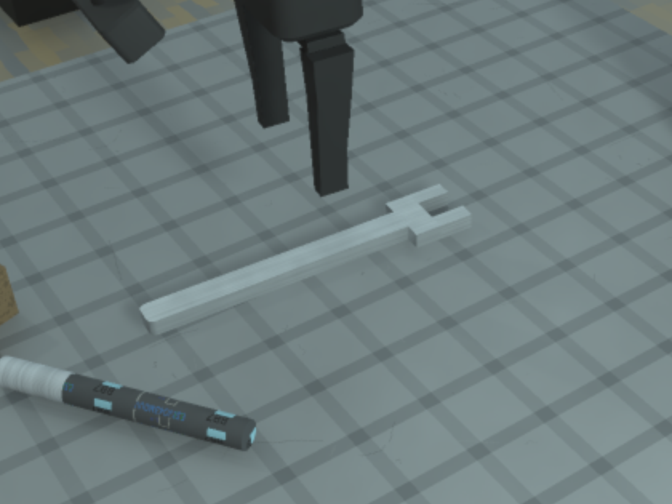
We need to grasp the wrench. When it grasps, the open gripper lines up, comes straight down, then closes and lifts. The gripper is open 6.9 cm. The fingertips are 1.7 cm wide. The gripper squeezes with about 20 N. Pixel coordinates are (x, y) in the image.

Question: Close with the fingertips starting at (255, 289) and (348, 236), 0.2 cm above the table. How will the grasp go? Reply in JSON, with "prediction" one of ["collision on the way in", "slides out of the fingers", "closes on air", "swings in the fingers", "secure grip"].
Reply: {"prediction": "collision on the way in"}
